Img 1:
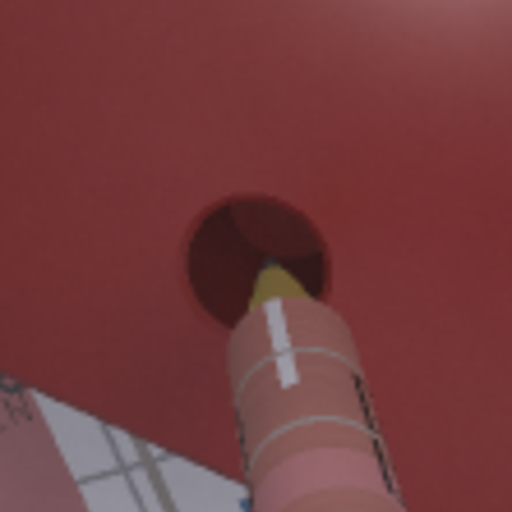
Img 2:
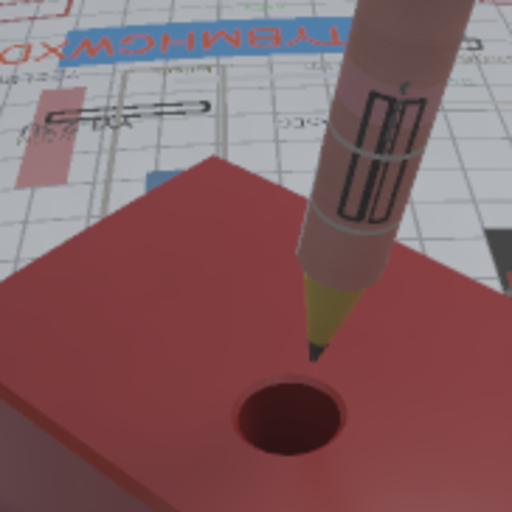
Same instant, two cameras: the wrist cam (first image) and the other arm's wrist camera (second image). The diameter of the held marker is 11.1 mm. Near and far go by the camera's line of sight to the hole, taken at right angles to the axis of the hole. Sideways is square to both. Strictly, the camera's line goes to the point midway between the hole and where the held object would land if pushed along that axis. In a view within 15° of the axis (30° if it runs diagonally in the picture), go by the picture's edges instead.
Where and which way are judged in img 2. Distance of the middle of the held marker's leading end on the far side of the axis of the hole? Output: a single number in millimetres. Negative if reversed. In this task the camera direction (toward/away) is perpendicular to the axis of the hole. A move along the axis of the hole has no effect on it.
2.5
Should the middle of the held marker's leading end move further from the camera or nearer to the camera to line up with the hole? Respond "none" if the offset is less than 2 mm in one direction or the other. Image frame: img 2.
Nearer
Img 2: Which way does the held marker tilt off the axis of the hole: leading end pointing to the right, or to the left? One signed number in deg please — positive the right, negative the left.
-9
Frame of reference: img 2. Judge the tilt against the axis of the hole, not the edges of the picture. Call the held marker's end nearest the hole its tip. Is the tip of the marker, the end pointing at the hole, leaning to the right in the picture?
No
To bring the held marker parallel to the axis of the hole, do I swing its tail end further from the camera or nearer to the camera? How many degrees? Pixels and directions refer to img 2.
10° further
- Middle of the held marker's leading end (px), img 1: (270, 262)
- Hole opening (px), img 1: (255, 271)
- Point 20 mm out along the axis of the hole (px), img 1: (227, 330)
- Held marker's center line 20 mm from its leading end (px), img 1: (290, 351)
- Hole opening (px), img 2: (289, 413)
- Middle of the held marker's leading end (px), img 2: (313, 359)
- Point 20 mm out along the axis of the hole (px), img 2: (287, 303)
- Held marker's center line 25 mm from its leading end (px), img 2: (348, 234)
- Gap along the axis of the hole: 8.0 mm
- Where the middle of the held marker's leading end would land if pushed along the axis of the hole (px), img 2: (312, 401)
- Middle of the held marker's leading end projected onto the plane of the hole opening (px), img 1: (278, 241)
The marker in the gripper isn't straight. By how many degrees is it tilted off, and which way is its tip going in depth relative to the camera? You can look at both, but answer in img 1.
2°, tip toward the camera
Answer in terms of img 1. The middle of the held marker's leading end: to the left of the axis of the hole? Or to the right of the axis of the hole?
Right
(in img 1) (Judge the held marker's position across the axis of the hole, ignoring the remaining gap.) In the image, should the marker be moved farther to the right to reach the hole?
No
